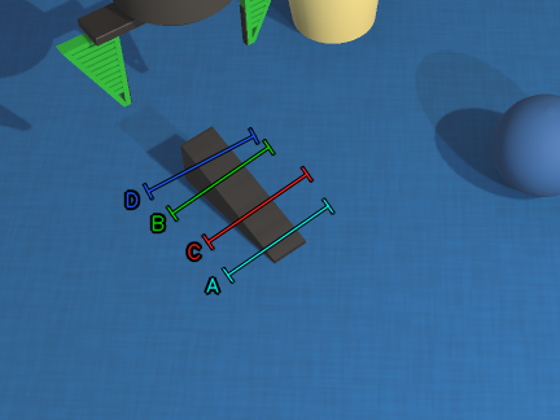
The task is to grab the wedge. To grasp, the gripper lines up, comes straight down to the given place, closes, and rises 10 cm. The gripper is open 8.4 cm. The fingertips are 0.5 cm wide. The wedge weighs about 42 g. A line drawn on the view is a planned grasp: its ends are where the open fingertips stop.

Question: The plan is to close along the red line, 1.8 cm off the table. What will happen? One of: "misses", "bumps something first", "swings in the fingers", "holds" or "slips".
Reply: misses
